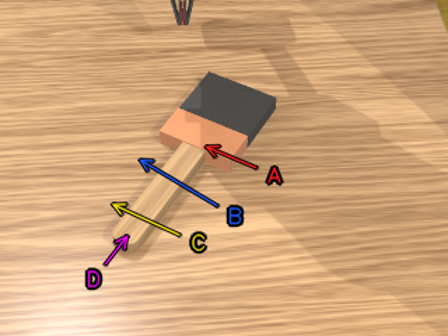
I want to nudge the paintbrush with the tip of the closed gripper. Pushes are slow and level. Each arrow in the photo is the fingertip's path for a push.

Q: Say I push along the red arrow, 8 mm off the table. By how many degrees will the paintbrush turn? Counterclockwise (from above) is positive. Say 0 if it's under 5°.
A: 0
